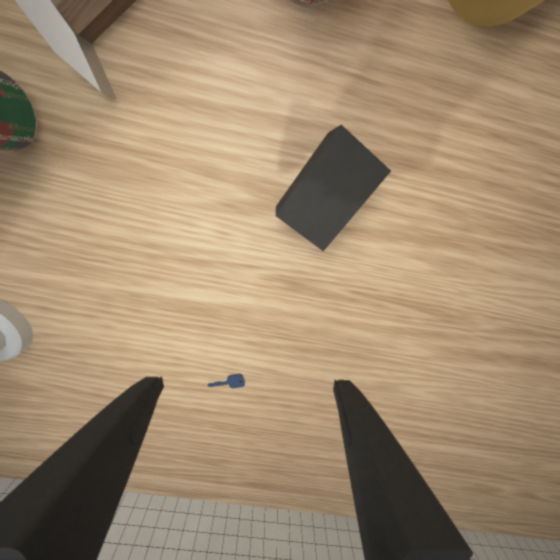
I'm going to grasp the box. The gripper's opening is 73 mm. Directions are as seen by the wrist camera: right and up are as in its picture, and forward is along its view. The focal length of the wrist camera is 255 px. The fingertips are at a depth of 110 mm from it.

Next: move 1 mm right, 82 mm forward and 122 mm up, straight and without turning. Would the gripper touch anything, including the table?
No.

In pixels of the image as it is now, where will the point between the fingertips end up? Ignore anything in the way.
[263, 176]

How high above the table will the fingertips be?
77 mm

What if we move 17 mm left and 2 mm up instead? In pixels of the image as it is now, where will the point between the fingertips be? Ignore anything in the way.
[208, 377]

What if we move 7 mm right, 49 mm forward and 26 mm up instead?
[269, 309]

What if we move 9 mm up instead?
[249, 361]

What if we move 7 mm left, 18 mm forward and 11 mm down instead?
[240, 389]

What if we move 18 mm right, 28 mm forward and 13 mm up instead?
[288, 337]

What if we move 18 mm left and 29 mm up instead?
[207, 314]

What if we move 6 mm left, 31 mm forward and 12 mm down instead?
[245, 382]
